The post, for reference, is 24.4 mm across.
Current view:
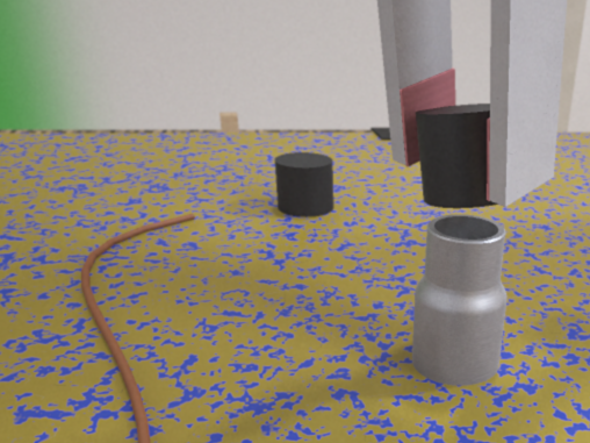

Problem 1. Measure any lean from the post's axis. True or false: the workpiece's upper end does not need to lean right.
false

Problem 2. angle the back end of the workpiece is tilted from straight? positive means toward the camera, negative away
-5.9°

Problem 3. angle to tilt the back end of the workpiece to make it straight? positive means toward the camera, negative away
+5.9°
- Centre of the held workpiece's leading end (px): [471, 197]
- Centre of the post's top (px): [466, 227]
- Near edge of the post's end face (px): [465, 241]
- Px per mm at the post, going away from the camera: 1.1
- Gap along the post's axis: 9 mm
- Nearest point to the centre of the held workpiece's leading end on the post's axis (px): [468, 198]
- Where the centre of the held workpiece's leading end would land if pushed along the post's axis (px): [469, 226]
